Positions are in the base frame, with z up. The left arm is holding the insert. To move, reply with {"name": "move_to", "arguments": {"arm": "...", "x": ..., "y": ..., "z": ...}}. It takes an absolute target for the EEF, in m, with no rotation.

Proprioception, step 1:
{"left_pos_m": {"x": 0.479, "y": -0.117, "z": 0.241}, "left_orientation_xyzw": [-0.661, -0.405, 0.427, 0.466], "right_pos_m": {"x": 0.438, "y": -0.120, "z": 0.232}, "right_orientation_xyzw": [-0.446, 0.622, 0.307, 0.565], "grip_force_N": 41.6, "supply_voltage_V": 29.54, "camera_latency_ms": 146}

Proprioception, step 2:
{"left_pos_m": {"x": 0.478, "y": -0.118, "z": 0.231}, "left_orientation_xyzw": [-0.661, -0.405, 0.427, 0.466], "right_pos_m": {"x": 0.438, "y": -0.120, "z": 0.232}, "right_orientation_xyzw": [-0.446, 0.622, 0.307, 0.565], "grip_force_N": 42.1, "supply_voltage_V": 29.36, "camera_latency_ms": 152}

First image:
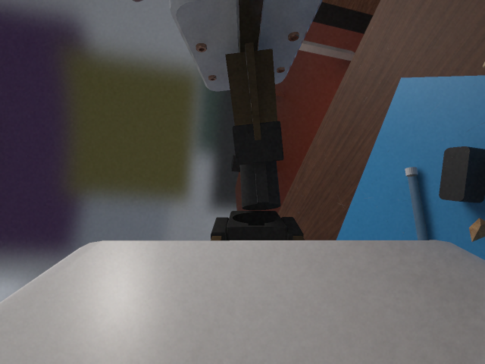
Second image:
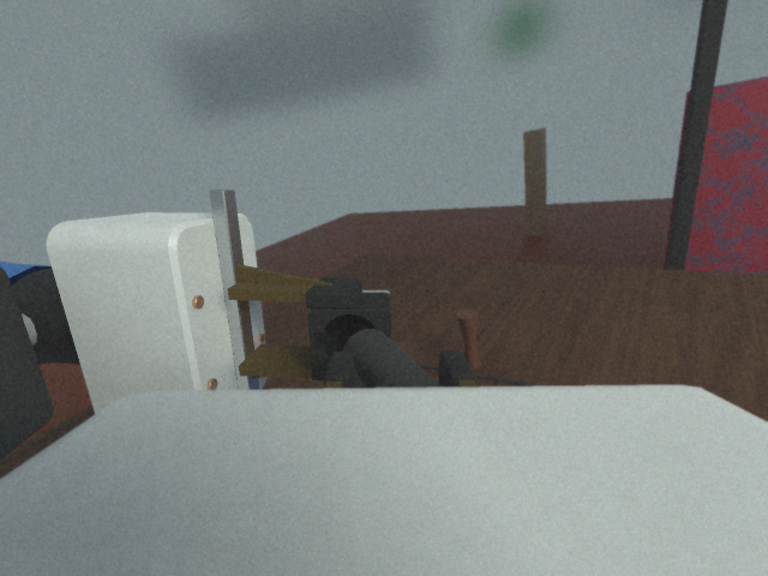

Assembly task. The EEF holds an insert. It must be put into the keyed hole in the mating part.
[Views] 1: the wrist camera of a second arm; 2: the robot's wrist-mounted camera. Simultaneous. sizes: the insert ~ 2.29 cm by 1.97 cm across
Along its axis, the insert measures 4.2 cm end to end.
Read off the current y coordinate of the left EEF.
-0.118

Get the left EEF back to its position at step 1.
{"name": "move_to", "arguments": {"arm": "left", "x": 0.479, "y": -0.117, "z": 0.241}}
